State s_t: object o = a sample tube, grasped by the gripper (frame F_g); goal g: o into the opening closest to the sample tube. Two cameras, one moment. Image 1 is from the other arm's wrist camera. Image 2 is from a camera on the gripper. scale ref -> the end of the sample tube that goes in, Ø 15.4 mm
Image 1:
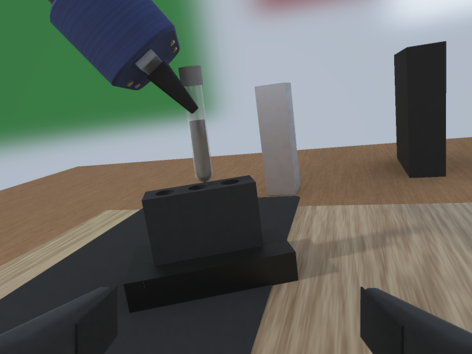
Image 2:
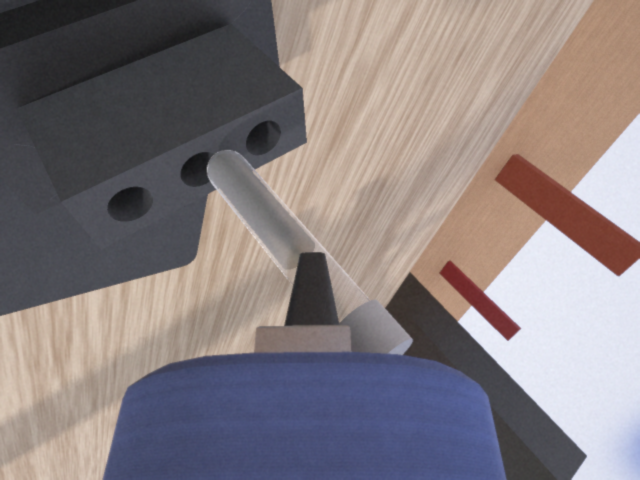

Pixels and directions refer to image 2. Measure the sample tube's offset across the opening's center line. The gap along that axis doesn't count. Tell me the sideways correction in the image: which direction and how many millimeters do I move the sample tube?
Left, 8 mm
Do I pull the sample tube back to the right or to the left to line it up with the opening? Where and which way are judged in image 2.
left
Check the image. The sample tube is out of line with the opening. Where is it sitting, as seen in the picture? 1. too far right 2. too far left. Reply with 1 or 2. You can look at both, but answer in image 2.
1
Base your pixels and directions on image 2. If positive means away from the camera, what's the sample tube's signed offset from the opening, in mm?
-2 mm
